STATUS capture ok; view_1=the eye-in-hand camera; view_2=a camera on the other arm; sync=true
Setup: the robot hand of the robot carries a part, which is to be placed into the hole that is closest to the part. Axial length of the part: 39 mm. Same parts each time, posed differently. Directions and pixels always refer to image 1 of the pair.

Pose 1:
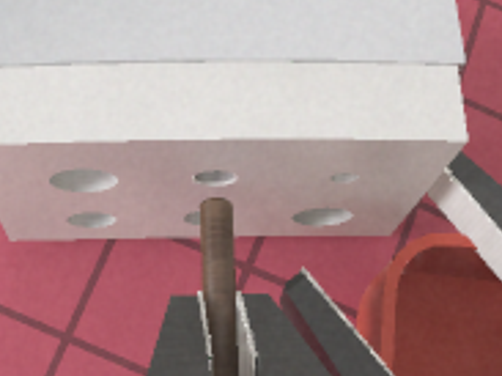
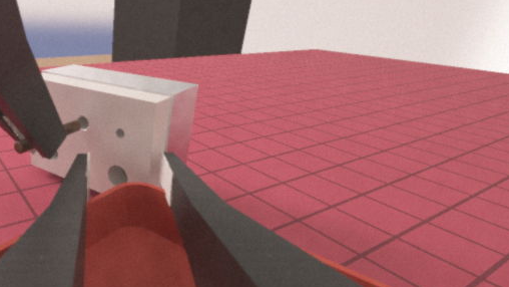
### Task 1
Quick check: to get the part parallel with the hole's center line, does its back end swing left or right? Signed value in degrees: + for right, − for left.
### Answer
0

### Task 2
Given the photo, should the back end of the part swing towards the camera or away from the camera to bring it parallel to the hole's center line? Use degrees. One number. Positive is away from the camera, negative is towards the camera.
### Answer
0

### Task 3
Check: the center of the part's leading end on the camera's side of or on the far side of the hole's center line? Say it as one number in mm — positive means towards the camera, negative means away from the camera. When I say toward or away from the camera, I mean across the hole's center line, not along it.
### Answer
0.0

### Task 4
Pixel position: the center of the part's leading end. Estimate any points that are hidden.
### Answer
[215, 201]

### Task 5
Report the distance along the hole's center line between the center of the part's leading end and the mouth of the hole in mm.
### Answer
4.2 mm

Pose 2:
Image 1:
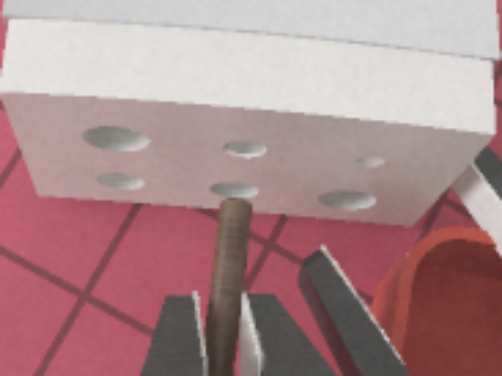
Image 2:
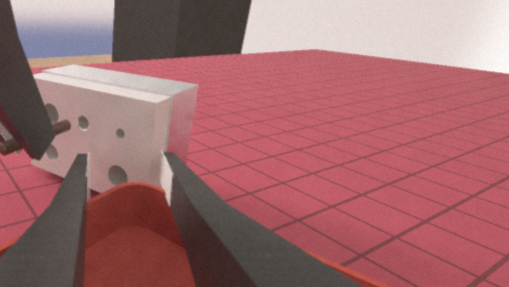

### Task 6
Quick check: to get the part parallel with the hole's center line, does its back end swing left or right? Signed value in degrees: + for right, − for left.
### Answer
3

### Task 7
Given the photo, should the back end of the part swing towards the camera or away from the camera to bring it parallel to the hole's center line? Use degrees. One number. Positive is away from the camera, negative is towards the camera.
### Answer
-2

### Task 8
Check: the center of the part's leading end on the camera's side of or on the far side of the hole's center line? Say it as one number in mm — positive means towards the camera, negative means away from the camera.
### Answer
1.7

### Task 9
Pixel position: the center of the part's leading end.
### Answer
[236, 202]

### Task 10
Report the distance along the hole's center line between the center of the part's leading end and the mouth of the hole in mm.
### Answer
10.4 mm

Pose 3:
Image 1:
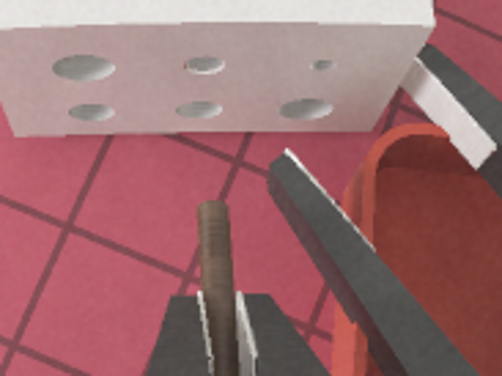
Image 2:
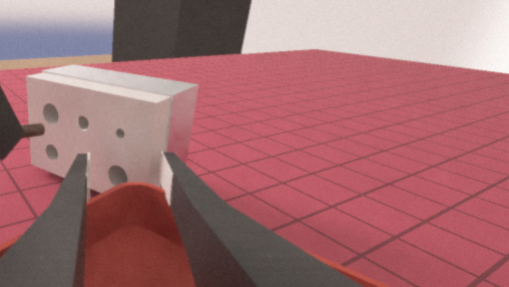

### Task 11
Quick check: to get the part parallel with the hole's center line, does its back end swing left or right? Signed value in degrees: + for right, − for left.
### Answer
-1

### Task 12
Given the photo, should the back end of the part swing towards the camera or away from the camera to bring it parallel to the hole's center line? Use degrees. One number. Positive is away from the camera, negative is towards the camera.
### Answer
10

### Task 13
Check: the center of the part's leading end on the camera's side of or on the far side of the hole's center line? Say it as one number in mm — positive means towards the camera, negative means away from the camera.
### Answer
4.5

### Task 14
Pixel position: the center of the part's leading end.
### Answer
[212, 205]

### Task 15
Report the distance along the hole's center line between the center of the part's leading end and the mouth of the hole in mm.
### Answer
29.0 mm

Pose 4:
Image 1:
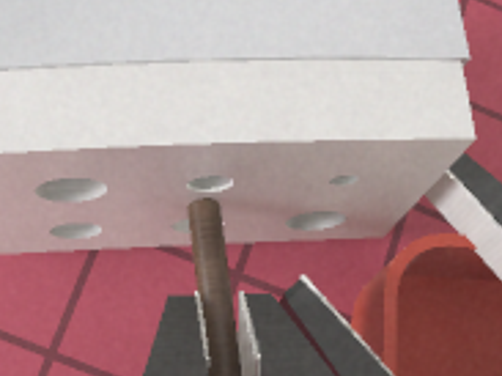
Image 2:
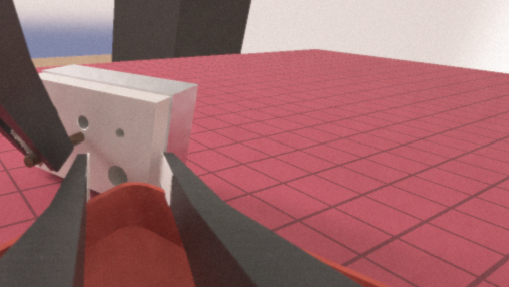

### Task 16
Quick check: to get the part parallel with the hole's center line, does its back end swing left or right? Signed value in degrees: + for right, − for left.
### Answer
-3

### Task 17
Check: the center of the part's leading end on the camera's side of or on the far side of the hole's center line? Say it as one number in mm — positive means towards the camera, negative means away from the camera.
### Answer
-7.3

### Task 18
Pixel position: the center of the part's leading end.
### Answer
[203, 202]

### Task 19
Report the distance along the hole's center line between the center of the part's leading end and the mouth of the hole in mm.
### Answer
0.6 mm
